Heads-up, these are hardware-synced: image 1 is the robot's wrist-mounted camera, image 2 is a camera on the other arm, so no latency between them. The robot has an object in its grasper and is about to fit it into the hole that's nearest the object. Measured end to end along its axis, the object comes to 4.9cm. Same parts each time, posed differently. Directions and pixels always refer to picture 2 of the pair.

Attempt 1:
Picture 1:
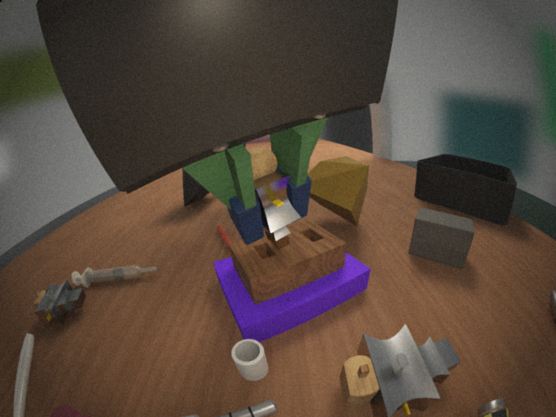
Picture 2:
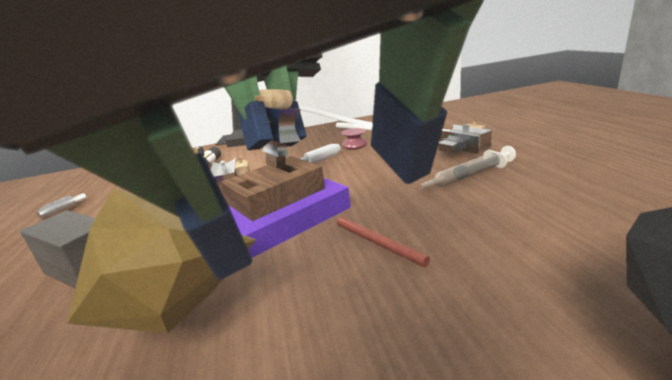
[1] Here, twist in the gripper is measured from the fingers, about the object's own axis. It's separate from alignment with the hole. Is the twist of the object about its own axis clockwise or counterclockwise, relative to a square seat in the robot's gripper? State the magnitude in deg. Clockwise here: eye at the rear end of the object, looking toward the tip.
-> 0 deg
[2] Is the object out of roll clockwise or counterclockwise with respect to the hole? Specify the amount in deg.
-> 1 deg clockwise
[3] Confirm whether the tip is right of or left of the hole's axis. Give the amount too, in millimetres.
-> 8 mm left
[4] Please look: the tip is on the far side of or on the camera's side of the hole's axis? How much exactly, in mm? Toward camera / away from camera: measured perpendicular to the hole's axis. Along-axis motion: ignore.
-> 1 mm to the camera's side
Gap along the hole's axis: 4 mm

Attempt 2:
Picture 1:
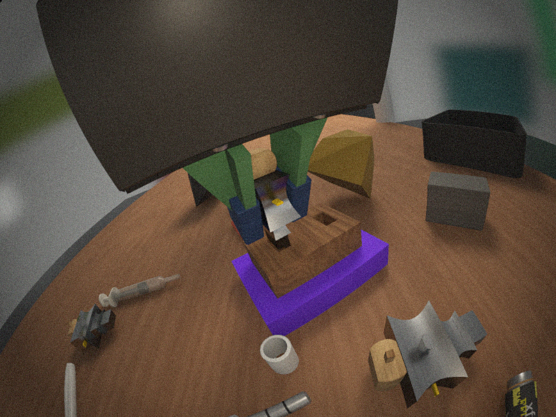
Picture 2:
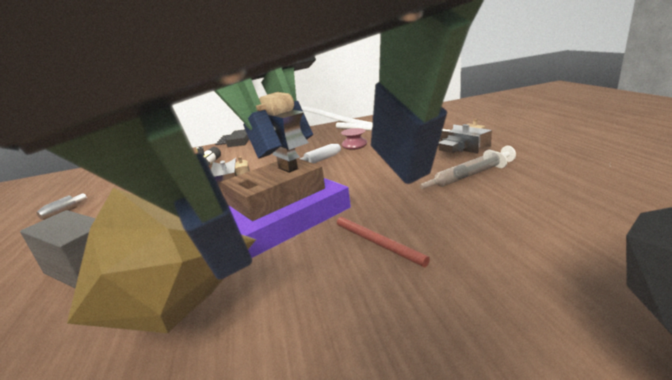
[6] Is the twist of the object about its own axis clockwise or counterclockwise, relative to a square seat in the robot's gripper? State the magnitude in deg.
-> 0 deg
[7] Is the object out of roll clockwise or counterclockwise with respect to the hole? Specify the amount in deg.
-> 0 deg
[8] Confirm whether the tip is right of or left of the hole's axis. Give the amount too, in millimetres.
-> 0 mm
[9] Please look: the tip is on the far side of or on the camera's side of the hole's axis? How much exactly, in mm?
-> 0 mm
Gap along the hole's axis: 0 mm

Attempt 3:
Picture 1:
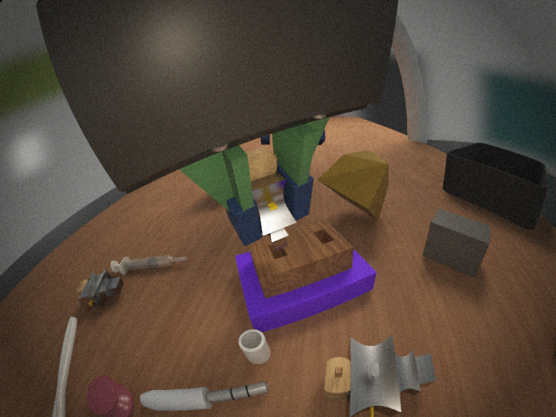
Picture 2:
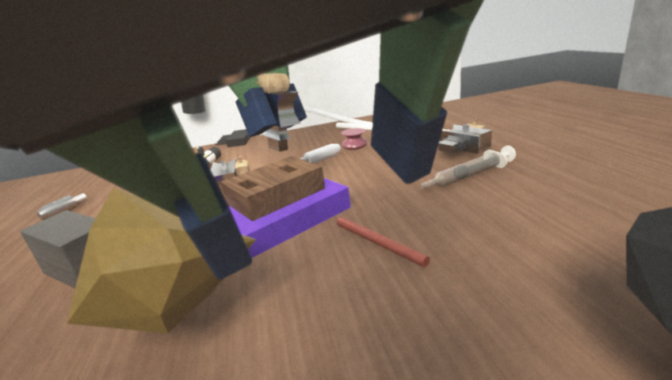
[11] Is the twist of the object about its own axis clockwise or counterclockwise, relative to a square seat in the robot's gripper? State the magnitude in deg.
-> 10 deg clockwise
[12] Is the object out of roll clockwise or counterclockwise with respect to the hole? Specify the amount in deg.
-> 0 deg
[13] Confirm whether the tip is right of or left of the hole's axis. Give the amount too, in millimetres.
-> 4 mm left
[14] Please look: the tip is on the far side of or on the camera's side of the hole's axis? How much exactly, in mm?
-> 8 mm to the far side
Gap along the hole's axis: 12 mm

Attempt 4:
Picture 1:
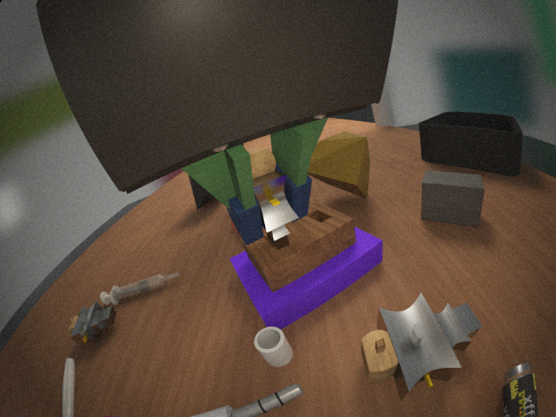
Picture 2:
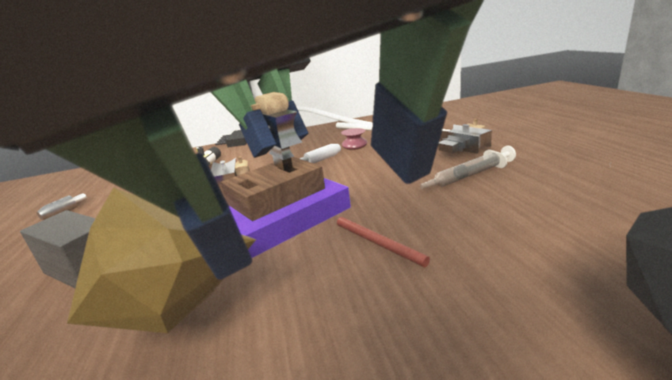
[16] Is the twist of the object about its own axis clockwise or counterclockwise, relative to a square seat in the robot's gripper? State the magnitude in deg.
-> 4 deg clockwise
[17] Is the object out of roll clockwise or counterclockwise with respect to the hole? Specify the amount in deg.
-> 4 deg clockwise
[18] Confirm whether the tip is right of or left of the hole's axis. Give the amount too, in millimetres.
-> 3 mm left
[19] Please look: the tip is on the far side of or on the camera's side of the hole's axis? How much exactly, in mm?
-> 5 mm to the far side
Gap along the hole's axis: 0 mm

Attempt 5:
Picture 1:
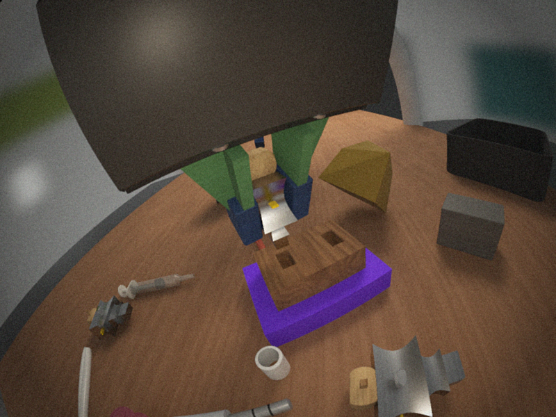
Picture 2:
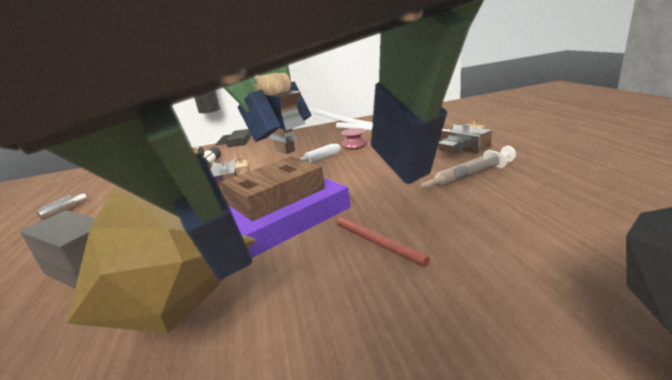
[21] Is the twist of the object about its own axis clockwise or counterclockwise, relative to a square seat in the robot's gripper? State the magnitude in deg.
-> 8 deg clockwise
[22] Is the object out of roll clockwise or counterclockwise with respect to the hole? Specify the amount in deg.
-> 0 deg
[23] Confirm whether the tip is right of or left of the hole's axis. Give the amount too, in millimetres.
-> 0 mm
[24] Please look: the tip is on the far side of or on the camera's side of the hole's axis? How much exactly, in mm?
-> 0 mm
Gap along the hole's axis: 12 mm
